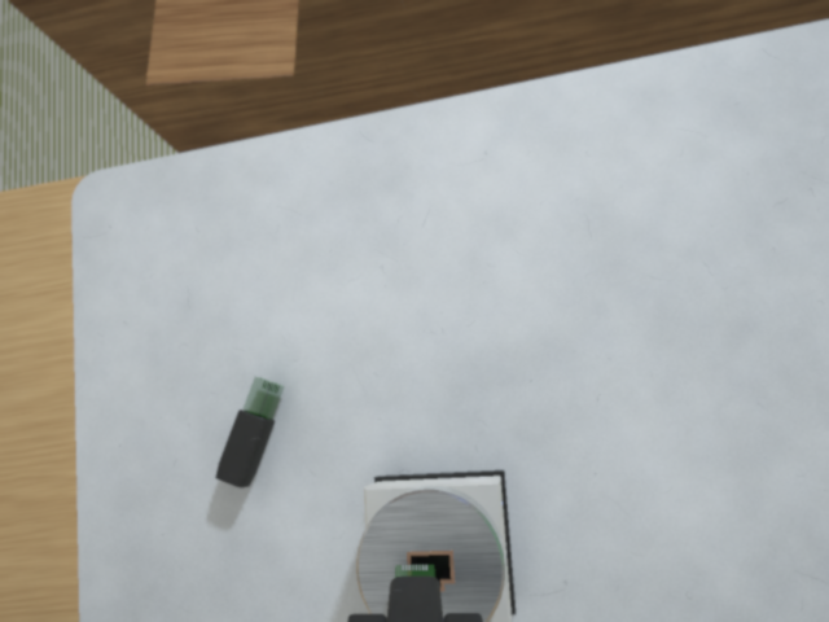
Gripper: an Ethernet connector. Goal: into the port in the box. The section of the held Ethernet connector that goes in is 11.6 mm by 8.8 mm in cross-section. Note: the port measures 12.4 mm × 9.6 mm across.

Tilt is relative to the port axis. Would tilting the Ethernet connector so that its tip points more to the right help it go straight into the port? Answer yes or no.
yes
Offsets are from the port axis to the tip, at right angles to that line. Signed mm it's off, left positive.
4.2 mm
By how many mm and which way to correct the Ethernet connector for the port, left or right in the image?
4.2 mm right
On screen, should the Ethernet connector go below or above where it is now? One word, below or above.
above
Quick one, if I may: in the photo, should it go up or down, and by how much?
Up, 1.4 mm
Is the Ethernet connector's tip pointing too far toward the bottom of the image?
No
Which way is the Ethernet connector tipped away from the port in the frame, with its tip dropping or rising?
rising
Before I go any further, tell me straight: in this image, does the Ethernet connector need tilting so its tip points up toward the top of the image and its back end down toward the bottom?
No
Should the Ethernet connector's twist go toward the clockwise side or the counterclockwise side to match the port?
counterclockwise
